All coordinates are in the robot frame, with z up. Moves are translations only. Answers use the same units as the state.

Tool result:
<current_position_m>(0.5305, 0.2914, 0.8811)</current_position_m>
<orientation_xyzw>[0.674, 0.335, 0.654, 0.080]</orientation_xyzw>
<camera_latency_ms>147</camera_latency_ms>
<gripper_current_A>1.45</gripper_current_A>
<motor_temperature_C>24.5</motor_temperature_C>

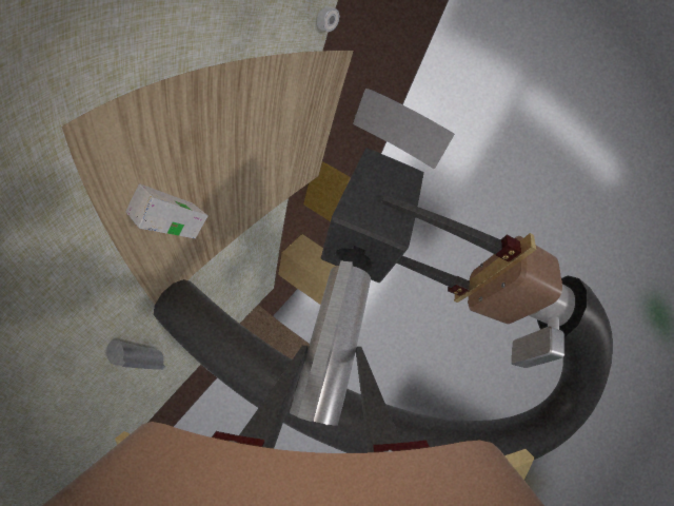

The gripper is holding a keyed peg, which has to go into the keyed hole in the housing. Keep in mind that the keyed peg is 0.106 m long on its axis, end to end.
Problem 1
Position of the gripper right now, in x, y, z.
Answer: (0.5305, 0.2914, 0.8811)
